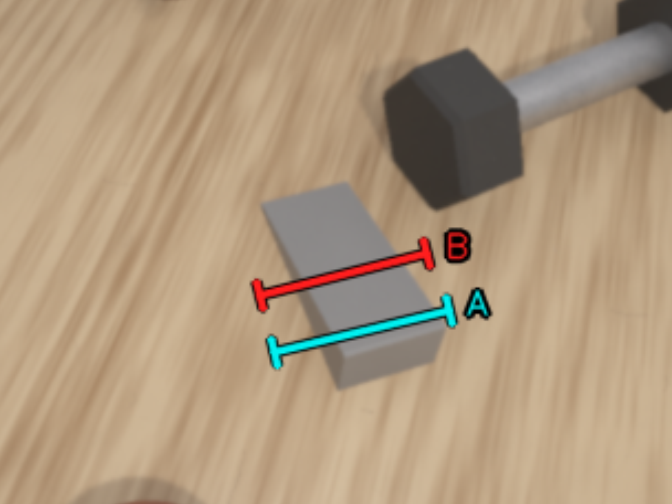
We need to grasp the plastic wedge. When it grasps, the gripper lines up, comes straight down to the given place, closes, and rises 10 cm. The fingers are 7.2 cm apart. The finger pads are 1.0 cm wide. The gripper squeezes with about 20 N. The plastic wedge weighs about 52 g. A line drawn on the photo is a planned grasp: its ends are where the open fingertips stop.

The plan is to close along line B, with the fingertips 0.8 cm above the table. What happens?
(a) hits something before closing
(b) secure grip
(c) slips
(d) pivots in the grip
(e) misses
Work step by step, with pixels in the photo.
Open fingertips: (259, 295) and (426, 253)
Way in: clear.
The fingers overlap it by 0.9 cm from their tips.
Width at the pads: 4.0 cm
Once gripped, the pads press on it head-on.
Weight: about 52 g
Center of mass: (356, 292), 1.0 cm horizontally from the middle of where it's gripped
The pads can hold that.
Answer: b
